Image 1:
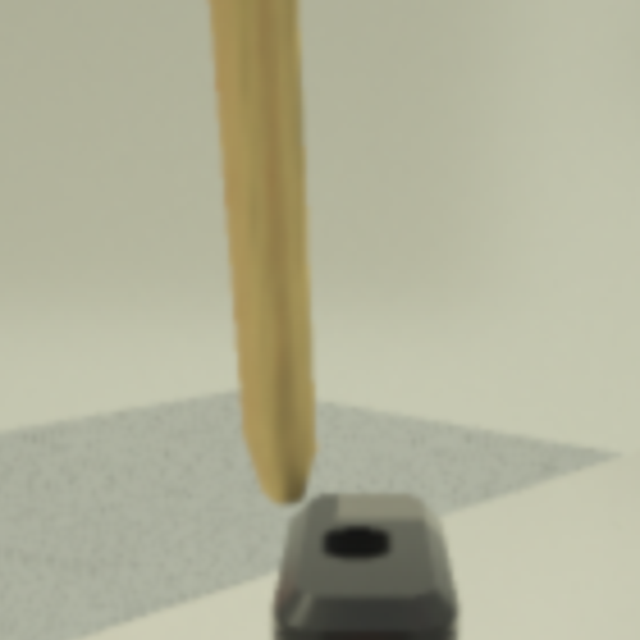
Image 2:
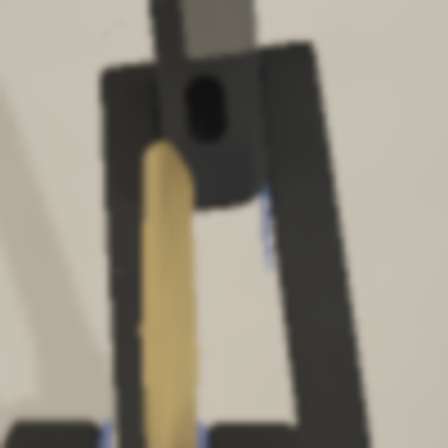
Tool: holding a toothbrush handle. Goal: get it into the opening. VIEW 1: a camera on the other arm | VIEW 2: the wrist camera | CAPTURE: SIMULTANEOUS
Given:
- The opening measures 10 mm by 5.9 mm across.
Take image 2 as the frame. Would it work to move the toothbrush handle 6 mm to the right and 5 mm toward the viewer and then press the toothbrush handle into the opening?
Not yet. Tilt the toothbrush handle's tail end 7° toward the viewer, pivoting on its leading end. Roll it 23° clockwise, as seen from its tail end. Then make that move, and guide it straight in.
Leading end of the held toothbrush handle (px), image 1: [282, 493]
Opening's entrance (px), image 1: [356, 542]
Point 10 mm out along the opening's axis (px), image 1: [356, 419]
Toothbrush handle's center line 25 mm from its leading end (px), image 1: [260, 124]
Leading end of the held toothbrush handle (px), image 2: [168, 157]
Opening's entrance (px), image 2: [206, 109]
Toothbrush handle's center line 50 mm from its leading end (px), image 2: [170, 368]
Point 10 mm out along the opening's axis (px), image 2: [208, 133]
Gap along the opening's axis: 5 mm
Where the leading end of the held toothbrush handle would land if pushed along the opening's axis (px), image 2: [168, 145]
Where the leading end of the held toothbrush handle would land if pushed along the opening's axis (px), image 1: [284, 557]
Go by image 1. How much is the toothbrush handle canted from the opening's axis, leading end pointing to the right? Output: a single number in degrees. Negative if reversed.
1
